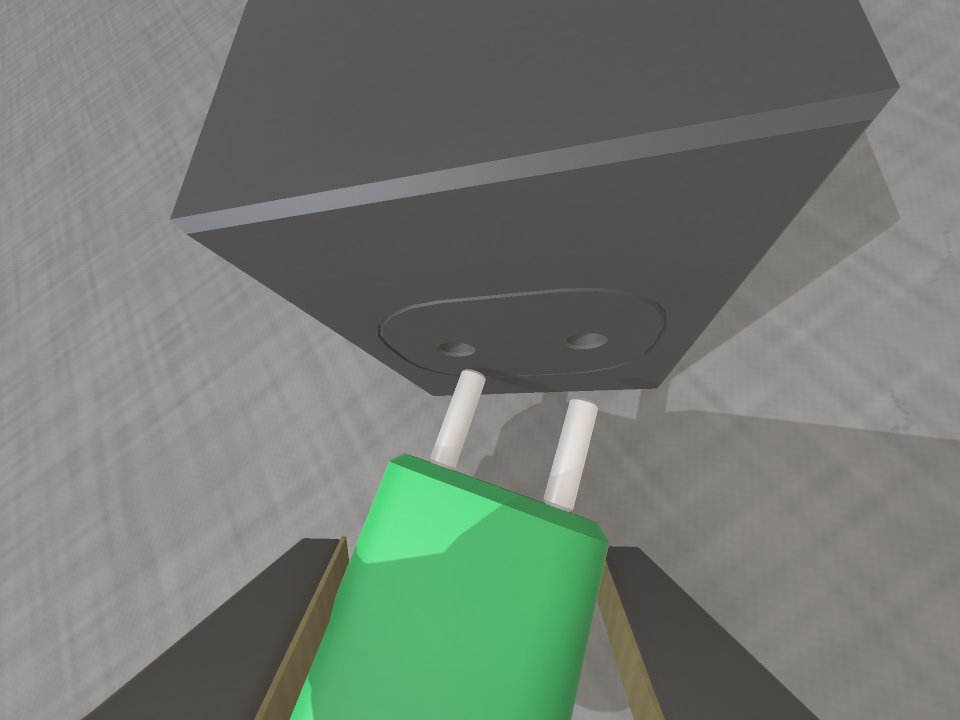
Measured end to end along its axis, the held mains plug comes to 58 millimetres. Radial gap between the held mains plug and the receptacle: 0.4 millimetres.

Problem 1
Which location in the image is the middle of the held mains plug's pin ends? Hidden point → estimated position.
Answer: (527, 386)
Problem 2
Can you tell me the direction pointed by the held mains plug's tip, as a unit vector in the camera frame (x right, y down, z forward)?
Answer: [0.32, -0.90, 0.28]
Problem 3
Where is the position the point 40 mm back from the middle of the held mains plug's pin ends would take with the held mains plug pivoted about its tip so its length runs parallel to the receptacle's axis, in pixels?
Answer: (532, 680)
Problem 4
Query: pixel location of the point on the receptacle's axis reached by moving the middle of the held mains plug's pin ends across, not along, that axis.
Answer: (518, 369)
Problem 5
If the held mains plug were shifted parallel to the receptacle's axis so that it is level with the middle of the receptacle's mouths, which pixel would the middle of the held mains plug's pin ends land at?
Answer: (526, 365)
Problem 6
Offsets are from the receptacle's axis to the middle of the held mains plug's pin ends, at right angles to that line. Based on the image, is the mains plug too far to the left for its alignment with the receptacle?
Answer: No
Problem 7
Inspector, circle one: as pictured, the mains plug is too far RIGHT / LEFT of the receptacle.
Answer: Right
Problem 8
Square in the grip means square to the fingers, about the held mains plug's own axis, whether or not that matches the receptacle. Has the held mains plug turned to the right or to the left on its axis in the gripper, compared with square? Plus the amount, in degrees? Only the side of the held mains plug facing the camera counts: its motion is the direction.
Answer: left, 14 degrees
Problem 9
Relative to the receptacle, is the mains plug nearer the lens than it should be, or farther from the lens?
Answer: Farther
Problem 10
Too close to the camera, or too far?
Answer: Too far.
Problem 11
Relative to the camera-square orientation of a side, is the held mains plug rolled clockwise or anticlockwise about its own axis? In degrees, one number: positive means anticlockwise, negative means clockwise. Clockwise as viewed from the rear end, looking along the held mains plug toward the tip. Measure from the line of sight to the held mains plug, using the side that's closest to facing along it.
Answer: +11
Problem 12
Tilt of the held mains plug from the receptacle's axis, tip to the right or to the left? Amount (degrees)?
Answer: right, 17 degrees
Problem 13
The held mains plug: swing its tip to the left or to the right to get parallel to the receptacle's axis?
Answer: left
